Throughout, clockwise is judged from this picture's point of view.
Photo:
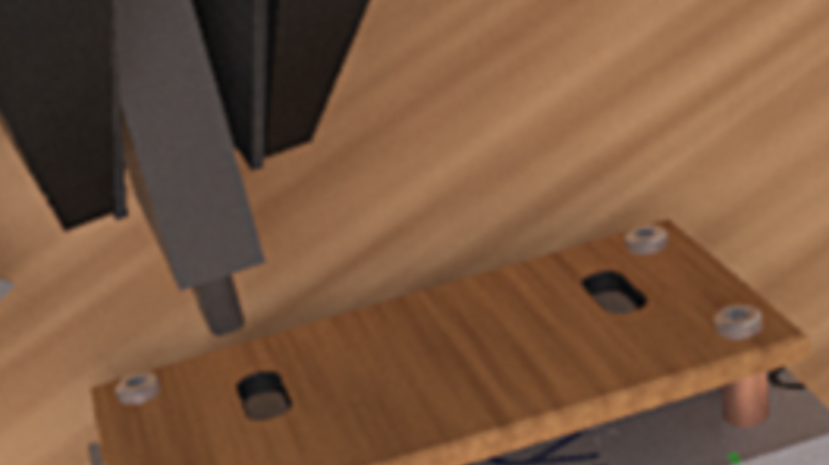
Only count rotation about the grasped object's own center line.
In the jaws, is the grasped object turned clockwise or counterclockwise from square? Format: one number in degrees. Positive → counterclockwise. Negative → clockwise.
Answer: -12
